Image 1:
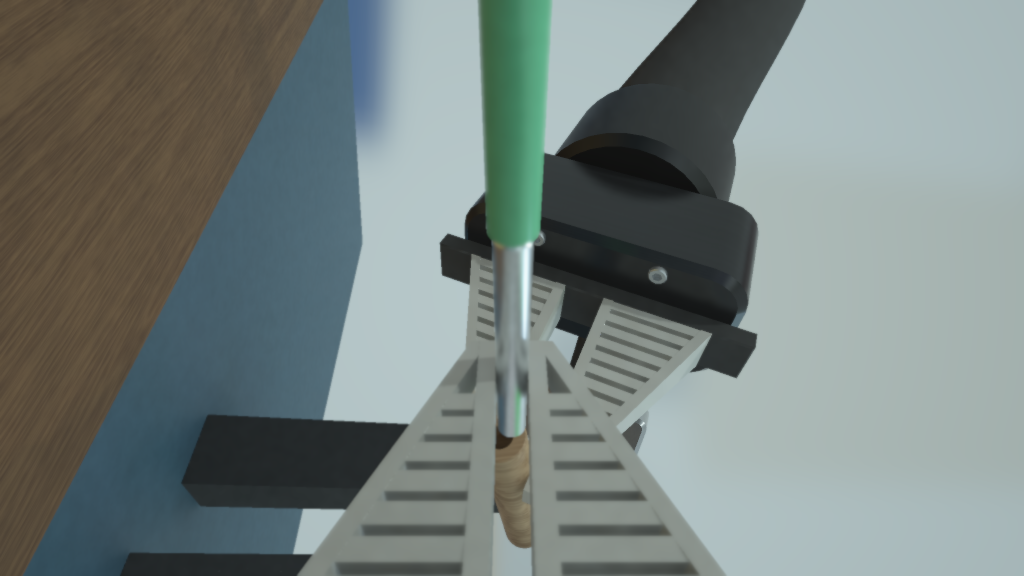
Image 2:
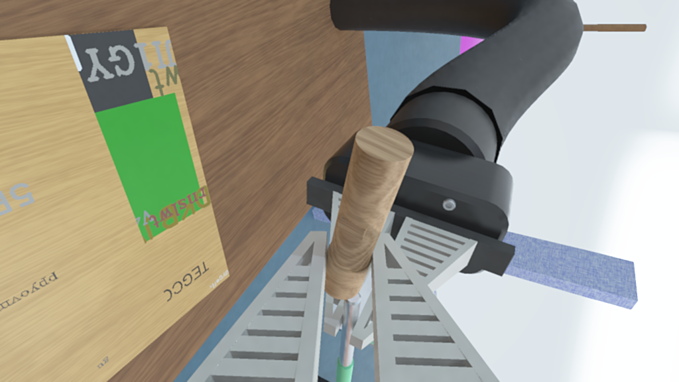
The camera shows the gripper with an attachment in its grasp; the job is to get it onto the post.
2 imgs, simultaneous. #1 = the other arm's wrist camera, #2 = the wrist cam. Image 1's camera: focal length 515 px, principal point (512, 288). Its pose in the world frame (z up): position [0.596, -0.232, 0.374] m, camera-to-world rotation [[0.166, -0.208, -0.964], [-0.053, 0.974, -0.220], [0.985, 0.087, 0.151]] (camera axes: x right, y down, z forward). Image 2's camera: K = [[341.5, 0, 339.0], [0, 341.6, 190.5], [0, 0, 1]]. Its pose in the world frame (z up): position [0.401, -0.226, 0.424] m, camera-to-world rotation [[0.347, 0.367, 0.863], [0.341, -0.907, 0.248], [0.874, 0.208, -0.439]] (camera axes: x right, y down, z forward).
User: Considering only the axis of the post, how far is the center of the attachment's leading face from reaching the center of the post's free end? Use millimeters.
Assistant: 12.1 mm
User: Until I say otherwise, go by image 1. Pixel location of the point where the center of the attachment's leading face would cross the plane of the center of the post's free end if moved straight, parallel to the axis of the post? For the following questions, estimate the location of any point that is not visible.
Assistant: (499, 403)
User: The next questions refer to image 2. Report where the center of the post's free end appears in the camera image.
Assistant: (352, 296)
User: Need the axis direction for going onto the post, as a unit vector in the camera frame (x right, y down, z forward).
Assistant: [-0.04, 0.76, 0.65]
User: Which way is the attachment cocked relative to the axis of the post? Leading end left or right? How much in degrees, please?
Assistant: 8 degrees left
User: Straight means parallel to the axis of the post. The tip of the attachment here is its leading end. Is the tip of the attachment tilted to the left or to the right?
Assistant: The tip is tilted to the left.
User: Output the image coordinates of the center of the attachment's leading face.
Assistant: (341, 281)
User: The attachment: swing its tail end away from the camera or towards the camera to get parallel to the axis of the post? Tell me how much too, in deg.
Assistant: 1 degree away
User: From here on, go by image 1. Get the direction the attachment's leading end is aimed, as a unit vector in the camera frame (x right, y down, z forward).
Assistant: [-0.13, -0.72, -0.68]
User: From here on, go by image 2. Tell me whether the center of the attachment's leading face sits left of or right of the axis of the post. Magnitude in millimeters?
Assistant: 3.7 mm left
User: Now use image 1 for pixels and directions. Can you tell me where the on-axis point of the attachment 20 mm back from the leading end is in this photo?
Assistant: (512, 482)
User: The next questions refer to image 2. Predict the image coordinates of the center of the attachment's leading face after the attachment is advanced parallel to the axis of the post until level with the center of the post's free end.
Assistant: (339, 305)
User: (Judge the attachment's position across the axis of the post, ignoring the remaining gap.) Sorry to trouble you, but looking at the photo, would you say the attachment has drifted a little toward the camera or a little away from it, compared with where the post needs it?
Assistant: toward
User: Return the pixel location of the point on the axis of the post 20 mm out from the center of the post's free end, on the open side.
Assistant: (357, 253)
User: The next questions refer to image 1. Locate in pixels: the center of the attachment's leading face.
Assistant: (500, 436)
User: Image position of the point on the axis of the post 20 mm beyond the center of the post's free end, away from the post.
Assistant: (511, 476)
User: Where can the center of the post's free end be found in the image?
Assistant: (511, 426)
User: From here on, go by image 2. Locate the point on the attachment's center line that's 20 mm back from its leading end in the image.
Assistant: (356, 233)
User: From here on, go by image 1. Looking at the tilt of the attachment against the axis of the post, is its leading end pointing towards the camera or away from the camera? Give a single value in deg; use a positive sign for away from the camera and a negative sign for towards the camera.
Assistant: 1
